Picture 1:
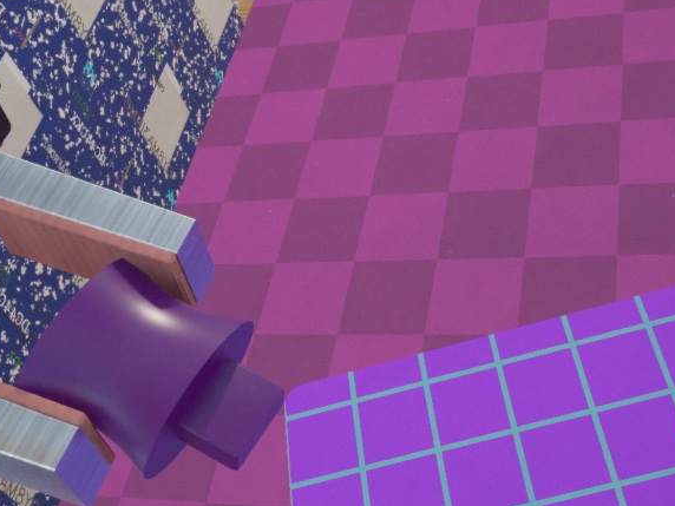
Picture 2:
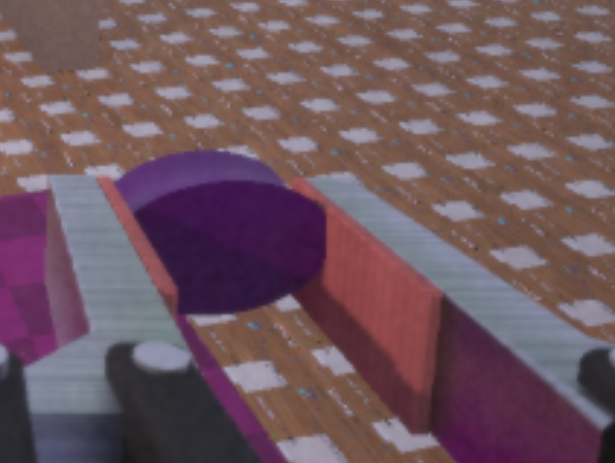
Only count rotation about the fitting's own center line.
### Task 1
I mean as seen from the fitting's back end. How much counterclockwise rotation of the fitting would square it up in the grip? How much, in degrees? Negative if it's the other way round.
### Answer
-12
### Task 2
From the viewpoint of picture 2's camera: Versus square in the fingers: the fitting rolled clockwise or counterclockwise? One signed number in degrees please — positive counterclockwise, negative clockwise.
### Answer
12
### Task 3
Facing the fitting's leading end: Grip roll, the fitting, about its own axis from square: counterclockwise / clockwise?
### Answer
Clockwise
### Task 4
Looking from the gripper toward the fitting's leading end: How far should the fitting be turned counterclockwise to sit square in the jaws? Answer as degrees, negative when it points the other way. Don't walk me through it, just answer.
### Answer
-12
